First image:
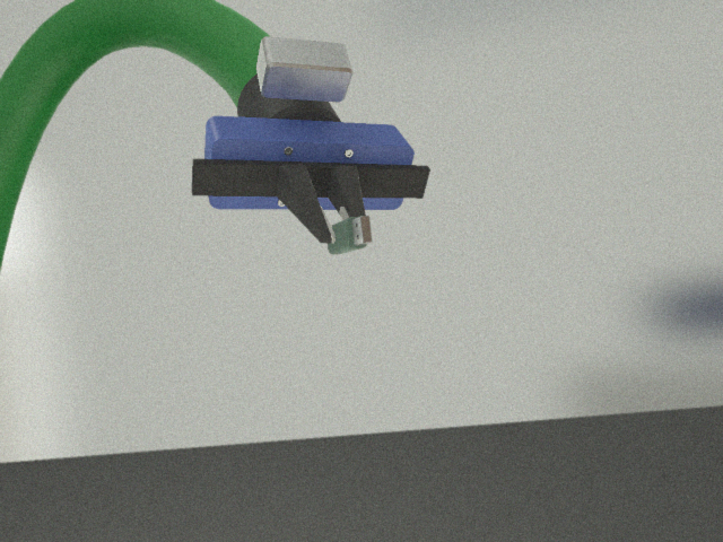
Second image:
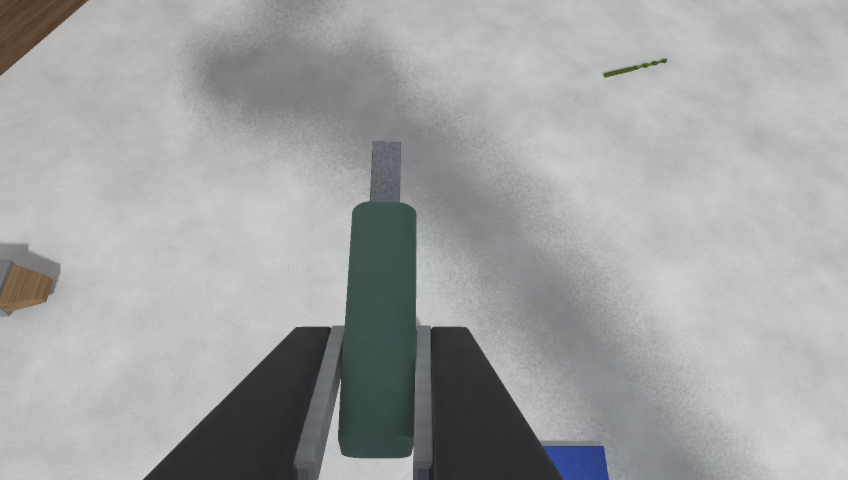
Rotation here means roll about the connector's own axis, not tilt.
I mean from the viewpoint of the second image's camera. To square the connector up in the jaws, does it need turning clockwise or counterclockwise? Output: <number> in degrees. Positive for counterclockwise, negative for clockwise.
4
